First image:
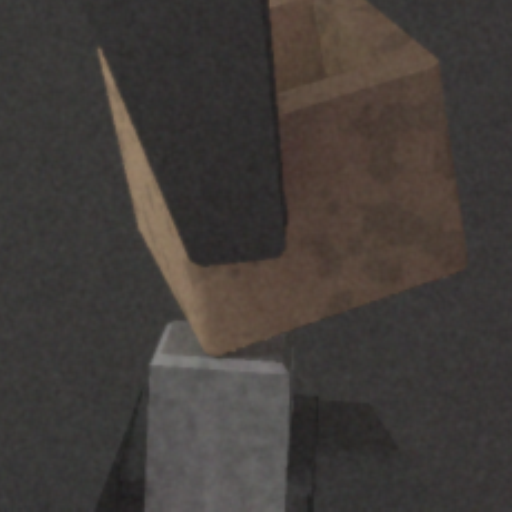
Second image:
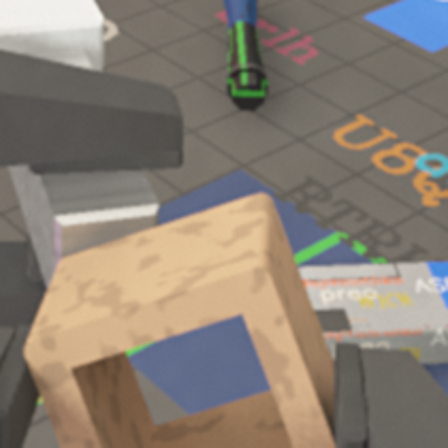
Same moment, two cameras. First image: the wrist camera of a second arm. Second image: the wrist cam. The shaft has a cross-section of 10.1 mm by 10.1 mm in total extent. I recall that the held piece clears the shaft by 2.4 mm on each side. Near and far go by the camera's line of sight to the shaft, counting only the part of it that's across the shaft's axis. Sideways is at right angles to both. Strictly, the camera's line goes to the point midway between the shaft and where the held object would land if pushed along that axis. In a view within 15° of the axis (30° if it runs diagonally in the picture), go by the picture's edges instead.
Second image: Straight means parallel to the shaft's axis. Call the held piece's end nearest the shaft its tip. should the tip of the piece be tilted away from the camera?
no

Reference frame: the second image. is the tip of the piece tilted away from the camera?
yes

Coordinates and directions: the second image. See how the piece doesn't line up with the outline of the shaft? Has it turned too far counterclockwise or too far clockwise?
counterclockwise

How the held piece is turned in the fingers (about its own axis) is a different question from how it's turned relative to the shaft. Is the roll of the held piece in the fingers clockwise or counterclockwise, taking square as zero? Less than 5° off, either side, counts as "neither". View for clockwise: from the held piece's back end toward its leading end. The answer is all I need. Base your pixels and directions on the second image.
Counterclockwise

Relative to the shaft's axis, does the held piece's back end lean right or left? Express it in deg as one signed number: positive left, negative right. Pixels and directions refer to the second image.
15

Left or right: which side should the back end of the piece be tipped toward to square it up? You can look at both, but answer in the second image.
Right

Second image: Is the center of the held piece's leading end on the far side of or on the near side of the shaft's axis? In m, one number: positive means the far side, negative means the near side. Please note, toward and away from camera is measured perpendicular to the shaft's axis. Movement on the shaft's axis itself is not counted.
0.007

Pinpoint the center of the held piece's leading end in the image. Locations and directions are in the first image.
(294, 245)

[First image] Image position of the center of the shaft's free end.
(225, 340)

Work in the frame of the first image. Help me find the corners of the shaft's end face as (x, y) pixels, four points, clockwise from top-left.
(174, 320), (286, 328), (281, 362), (160, 353)

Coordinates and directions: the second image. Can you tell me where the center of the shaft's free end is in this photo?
(108, 261)

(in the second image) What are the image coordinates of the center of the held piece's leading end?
(201, 329)

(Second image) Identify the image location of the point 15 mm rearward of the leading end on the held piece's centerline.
(190, 411)

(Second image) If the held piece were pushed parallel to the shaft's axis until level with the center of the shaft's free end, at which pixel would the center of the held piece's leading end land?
(184, 293)

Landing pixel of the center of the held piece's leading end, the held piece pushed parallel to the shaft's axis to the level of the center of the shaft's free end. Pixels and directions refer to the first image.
(291, 317)
